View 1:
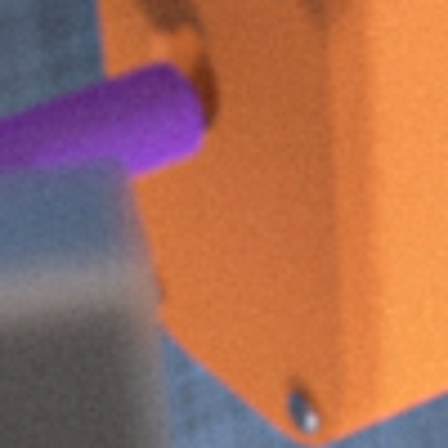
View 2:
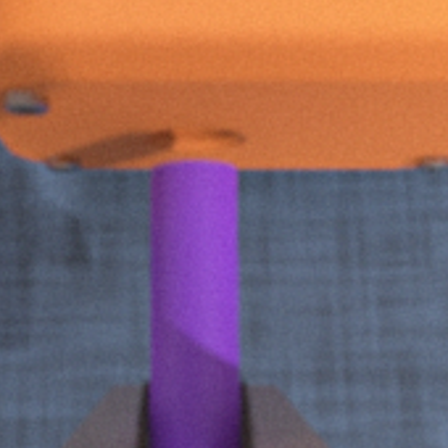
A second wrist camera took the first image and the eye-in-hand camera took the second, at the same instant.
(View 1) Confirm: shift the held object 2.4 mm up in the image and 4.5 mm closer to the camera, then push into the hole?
No. That move goes the wrong way. Move the held object 2.4 mm up in the image and 4.5 mm farther from the camera. Then guide it straight in.
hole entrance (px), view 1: (184, 75)
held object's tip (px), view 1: (173, 107)
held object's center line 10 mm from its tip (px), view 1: (76, 143)
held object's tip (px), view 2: (193, 170)
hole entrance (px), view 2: (195, 140)
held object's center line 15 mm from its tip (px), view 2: (194, 316)
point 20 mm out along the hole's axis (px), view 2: (195, 325)
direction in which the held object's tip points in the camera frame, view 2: [-0.01, -0.98, 0.22]
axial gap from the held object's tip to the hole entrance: 4.4 mm
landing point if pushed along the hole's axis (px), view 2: (193, 128)
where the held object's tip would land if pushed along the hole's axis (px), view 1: (215, 91)
